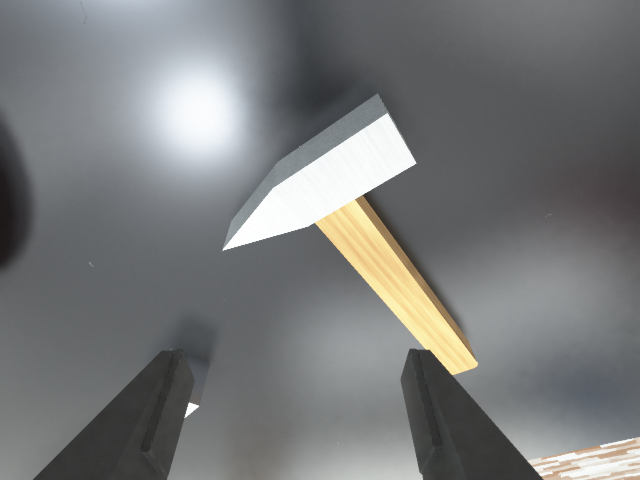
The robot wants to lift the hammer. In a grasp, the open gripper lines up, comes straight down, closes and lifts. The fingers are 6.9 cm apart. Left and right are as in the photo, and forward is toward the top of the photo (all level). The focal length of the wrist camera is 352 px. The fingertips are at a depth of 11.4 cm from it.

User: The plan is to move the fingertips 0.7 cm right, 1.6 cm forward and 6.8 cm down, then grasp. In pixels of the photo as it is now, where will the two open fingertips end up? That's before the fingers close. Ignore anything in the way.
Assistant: (240, 206) and (395, 207)

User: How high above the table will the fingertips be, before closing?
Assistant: 2.9 cm

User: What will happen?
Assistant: The fingers miss it, and close on air.
